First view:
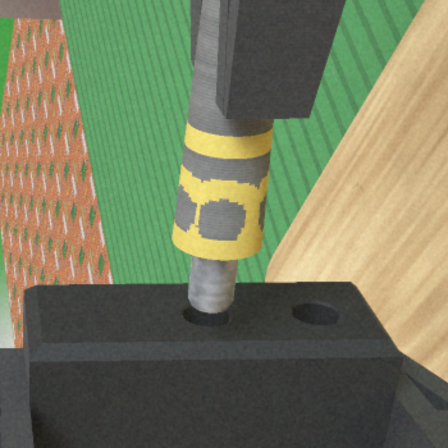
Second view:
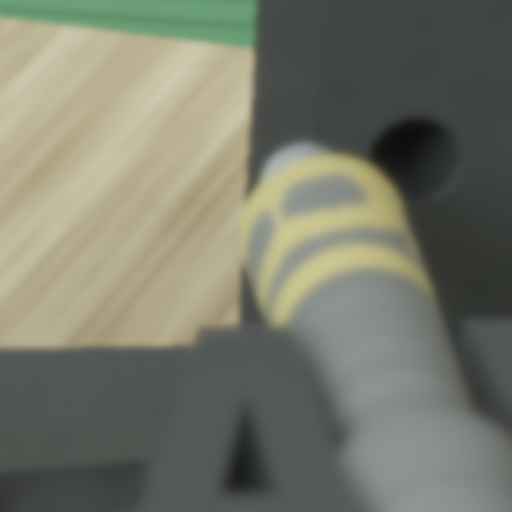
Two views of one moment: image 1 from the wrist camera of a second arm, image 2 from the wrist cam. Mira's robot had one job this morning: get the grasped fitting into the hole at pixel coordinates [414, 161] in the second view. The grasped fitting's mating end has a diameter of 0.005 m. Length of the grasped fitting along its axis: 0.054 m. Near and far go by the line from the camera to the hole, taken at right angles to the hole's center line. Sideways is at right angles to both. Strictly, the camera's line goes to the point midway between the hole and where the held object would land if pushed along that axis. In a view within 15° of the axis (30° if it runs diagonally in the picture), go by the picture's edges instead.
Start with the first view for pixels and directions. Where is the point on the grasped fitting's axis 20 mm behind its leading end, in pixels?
(228, 132)
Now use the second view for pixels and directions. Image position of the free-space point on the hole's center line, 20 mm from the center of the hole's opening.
(481, 304)
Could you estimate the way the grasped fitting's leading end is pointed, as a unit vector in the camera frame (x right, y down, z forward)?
[-0.04, -0.48, 0.88]
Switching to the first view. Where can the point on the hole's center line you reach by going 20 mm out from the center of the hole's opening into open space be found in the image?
(223, 157)
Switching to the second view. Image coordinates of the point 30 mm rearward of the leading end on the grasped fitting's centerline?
(391, 417)
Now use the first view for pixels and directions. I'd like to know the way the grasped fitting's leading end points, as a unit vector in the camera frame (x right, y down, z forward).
[0.00, 0.86, 0.51]
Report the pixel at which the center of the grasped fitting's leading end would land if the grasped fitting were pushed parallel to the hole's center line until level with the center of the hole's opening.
(204, 348)
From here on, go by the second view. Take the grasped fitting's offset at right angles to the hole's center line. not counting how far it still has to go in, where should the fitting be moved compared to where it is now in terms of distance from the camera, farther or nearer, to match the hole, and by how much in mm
farther, 5.0 mm
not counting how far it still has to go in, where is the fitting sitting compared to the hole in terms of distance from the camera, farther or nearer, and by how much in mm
nearer, 5.0 mm
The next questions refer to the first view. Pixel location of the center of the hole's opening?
(206, 313)
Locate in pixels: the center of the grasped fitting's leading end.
(209, 303)
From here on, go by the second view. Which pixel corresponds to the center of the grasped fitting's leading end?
(300, 176)
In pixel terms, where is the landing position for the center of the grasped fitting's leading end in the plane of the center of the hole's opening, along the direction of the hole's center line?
(286, 138)
